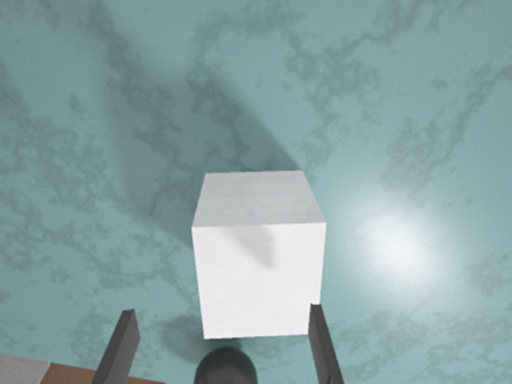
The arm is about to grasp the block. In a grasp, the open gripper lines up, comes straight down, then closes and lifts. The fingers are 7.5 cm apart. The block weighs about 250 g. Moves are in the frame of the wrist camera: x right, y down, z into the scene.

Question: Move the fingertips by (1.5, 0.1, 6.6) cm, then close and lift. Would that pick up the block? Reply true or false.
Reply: true
